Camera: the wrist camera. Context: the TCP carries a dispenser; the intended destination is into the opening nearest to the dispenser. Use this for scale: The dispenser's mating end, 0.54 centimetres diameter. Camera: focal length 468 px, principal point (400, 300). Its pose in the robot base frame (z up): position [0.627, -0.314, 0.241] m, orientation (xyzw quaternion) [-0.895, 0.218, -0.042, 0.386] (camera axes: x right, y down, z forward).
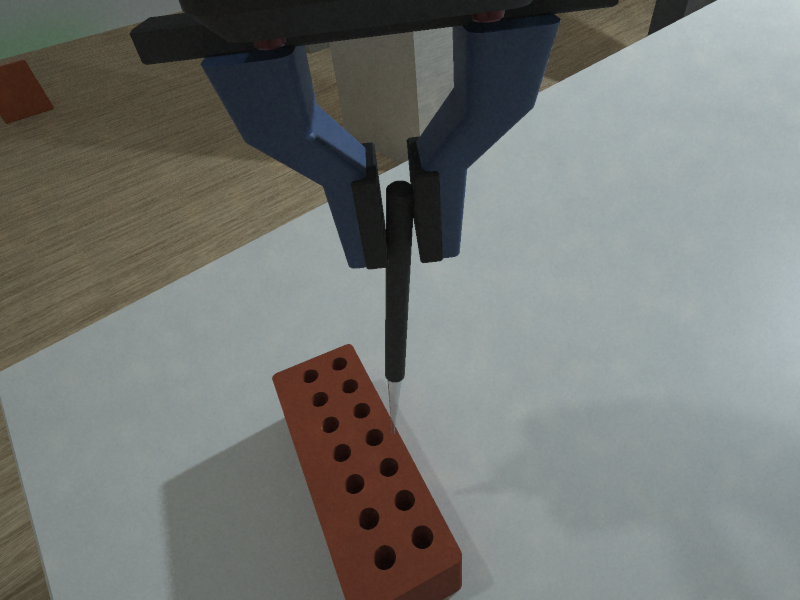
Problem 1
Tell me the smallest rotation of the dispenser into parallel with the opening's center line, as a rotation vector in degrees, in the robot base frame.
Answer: [-2, -7, 0]
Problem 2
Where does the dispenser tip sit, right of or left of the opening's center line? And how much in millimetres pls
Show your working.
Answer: Lower end at (393, 433), opening at (388, 467)
Gap along the axis ≈ 28.6 mm
Pushed straight in, it lands at (399, 465)
Its miss has a component of 11.1 px right
Scale that way ≈ 2.22 px/mm
Offset = 11.1 / 2.22 = 5.0 mm
Final answer: Right, 5.0 mm
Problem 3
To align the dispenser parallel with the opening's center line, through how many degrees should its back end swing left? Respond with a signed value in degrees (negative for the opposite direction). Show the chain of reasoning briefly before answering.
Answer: Lower end at (393, 433)
50 mm back along its center line: (395, 354)
If it were straight, that would be at (377, 357)
The difference has a component of 17.8 px right
At about 2.97 px/mm, that's 17.8 / 2.97 = 6.0 mm
Its back end leans asin(6.0 / 50) = 7° that way, so its lower end points left
Final answer: 7
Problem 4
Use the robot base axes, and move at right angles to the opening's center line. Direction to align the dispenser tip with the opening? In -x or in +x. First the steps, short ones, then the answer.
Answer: Move right ≈ -5.0 mm, along [0.97, -0.22, 0.00]
Move away from the camera ≈ 0.4 mm, along [0.22, 0.97, 0.00]
x: -5.0 × 0.97 + 0.4 × 0.22 = -4.8 mm
Final answer: -x
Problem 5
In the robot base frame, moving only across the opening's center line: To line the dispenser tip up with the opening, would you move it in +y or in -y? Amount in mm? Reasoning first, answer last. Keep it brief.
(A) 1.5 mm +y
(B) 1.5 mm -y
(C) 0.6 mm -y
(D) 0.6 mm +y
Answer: Move right ≈ -5.0 mm, along [0.97, -0.22, 0.00]
Move away from the camera ≈ 0.4 mm, along [0.22, 0.97, 0.00]
y: -5.0 × -0.22 + 0.4 × 0.97 = 1.5 mm
Final answer: A
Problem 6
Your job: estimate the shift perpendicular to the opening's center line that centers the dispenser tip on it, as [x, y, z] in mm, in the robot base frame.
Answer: [-4.8, 1.5, 0.0]
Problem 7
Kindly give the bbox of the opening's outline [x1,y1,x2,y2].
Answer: [378, 457, 398, 476]
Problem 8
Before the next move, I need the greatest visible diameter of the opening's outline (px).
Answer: 20 px
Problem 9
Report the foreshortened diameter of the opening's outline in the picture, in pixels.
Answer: 19 px
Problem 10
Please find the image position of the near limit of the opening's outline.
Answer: (390, 476)
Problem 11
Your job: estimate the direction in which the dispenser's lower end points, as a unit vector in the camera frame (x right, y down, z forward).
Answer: [-0.03, 0.73, 0.69]
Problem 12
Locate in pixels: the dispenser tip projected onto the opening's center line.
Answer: (380, 435)
